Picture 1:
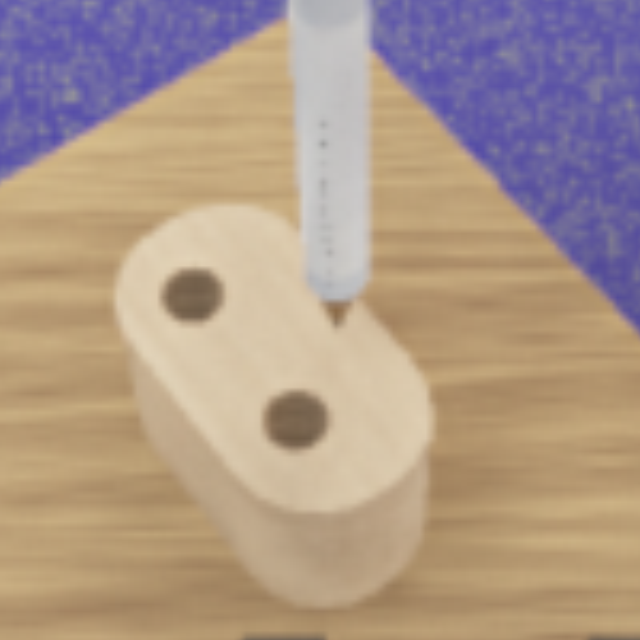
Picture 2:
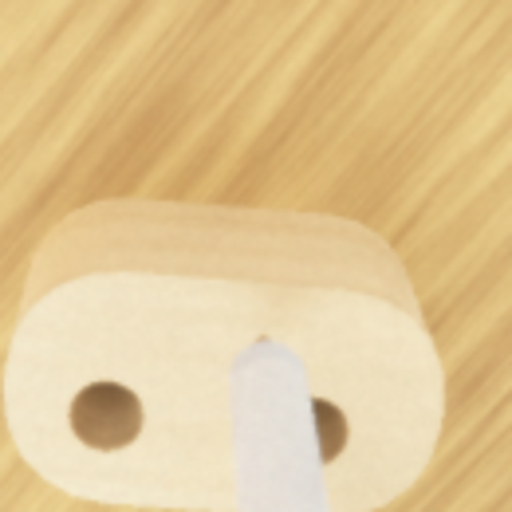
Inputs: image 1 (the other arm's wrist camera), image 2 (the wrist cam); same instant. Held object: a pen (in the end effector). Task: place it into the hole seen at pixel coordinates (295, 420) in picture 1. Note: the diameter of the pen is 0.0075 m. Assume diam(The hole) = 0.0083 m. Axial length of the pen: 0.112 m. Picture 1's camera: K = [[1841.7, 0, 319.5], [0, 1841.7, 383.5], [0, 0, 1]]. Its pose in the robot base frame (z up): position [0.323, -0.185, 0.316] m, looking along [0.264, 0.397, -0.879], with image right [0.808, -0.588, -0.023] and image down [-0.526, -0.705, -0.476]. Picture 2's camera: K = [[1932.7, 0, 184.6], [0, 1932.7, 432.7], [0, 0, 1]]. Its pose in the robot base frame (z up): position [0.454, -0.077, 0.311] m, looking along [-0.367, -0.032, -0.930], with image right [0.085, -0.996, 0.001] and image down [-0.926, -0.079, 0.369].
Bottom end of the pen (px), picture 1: (337, 326)
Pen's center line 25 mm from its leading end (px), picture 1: (334, 214)
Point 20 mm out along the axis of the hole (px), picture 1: (289, 338)
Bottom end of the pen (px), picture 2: (262, 337)
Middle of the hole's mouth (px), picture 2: (311, 432)
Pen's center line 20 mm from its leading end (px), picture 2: (270, 404)
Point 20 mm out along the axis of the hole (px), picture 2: (323, 507)
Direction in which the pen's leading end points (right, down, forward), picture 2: [0.00, -0.37, 0.93]
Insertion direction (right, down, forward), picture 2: [0.00, -0.37, 0.93]
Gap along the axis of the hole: 2.3 mm
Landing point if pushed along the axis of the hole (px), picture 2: (261, 330)
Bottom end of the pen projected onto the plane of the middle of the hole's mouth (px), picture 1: (338, 335)
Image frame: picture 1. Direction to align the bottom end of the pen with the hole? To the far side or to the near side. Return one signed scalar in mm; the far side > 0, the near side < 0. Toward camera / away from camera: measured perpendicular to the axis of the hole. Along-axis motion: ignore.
-11.6
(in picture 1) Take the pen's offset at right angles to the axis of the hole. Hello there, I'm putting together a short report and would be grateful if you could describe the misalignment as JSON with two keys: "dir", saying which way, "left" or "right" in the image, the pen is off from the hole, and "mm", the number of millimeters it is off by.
{"dir": "right", "mm": 5.7}
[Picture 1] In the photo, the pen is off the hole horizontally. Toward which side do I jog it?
The left side
